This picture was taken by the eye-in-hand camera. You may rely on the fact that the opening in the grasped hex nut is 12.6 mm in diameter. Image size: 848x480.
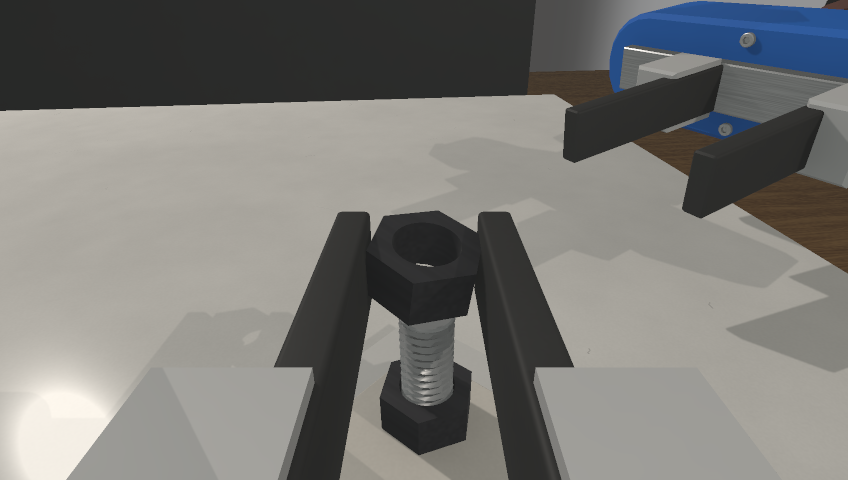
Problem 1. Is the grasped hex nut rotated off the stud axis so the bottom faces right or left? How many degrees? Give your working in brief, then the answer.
Bottom at (421, 285)
10 mm back along its center line: (427, 244)
If it were straight, that would be at (420, 239)
The difference has a component of 6.0 px right
At about 5.56 px/mm, that's 6.0 / 5.56 = 1.1 mm
Its tail end leans asin(1.1 / 10) = 6° that way, so its bottom points left
Answer: 6 degrees left
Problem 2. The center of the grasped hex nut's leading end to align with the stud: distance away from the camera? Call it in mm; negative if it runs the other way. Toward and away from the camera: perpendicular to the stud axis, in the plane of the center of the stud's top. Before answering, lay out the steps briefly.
Bottom at (421, 285), stud at (426, 312)
Gap along the axis ≈ 8.8 mm
Pushed straight on, it lands at (421, 321)
Its miss has a component of 9.0 px toward the camera
Scale that way ≈ 3.06 px/mm
Offset = 9.0 / 3.06 = 2.9 mm
Answer: 2.9
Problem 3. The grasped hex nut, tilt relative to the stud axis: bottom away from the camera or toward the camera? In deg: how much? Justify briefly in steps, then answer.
If it were straight, the grasped hex nut would be seen about 56° from end-on
It's seen about 47° from end-on
Its tail end leans 56 - 47 = 9° toward the camera, so its bottom points away from the camera
Answer: 9 degrees away
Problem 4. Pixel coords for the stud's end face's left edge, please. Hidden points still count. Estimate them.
(398, 312)
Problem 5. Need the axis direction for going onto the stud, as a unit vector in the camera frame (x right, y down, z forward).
[0.01, 0.88, 0.48]
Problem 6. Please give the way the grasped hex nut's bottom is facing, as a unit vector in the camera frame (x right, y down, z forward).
[-0.10, 0.79, 0.60]
